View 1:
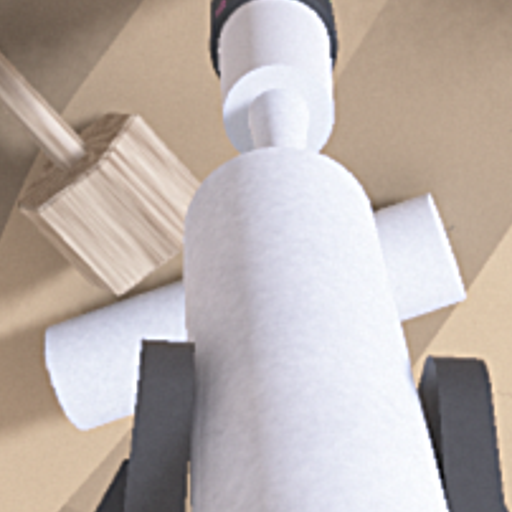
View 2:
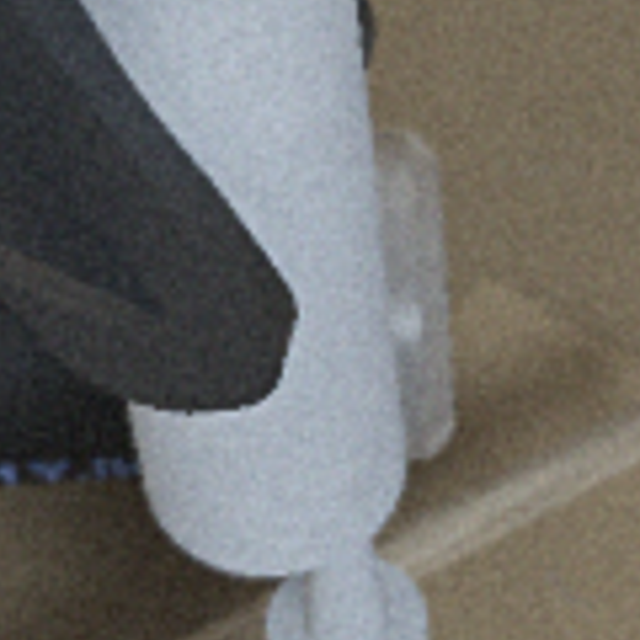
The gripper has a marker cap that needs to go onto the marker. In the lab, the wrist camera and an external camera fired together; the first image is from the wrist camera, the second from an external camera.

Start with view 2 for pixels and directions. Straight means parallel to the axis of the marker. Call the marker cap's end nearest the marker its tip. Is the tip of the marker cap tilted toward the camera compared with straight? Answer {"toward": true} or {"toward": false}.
{"toward": false}

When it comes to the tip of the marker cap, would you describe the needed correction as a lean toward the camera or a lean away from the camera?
Toward

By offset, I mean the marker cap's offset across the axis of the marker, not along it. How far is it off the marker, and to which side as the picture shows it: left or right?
3 mm to the left

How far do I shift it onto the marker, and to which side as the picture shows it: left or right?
3 mm to the right

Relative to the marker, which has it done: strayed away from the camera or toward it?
away

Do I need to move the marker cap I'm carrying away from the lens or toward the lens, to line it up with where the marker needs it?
I need to move it toward the lens.
